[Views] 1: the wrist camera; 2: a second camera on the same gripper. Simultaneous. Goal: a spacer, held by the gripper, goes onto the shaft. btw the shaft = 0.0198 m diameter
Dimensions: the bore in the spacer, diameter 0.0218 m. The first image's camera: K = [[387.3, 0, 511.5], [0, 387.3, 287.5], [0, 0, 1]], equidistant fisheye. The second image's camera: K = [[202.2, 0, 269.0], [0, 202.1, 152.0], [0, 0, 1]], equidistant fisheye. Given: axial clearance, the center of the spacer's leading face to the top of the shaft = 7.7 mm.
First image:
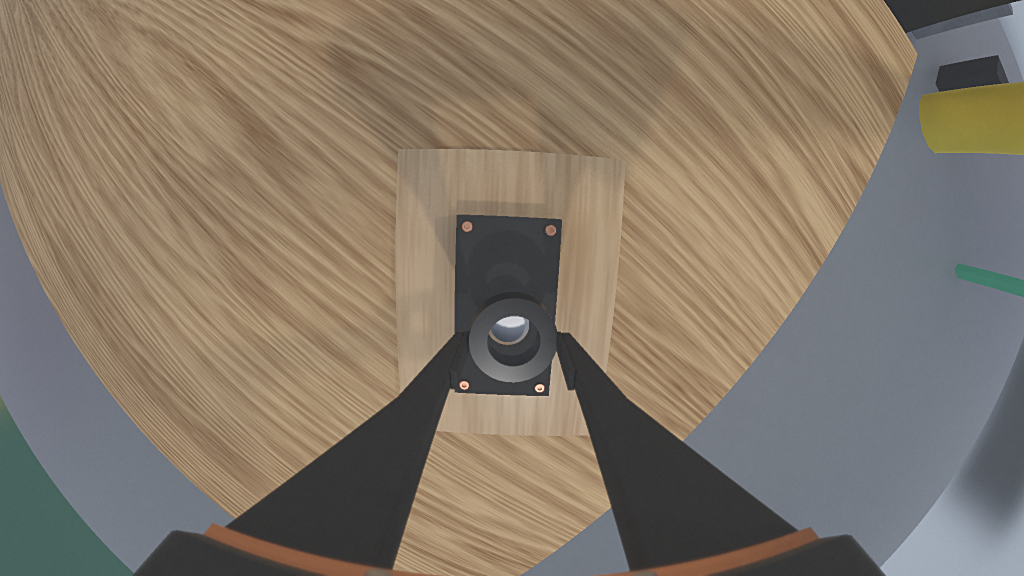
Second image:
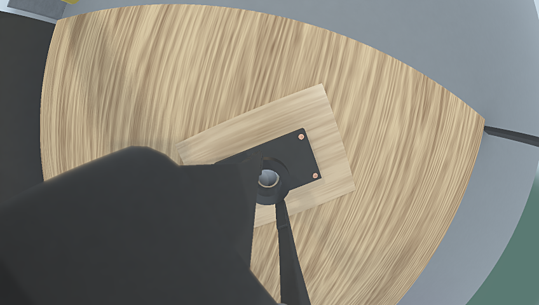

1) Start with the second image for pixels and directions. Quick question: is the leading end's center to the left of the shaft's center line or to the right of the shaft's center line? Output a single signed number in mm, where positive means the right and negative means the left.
-0.3
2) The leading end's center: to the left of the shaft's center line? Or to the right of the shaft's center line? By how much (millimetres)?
left, 0.3 mm
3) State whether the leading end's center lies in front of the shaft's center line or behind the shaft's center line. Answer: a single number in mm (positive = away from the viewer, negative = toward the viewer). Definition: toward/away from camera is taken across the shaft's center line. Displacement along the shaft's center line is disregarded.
-1.8
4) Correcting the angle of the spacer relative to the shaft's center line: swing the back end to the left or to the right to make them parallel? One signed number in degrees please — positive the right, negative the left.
+1
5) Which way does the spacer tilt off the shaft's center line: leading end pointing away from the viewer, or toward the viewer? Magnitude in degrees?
away, 3°
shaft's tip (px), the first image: (507, 325)
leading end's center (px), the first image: (511, 332)
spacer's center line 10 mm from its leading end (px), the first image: (513, 340)
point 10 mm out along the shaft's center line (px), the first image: (507, 332)
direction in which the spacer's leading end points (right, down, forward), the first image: [-0.07, -0.21, 0.98]
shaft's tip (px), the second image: (267, 177)
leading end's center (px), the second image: (267, 178)
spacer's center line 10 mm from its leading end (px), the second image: (266, 182)
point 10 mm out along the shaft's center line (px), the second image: (267, 181)
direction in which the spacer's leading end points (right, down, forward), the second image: [0.02, -0.17, 0.99]
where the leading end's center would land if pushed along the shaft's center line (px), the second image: (267, 175)
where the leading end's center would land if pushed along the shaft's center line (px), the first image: (511, 327)
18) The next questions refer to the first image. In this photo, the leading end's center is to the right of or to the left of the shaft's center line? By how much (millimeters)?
right, 1.8 mm
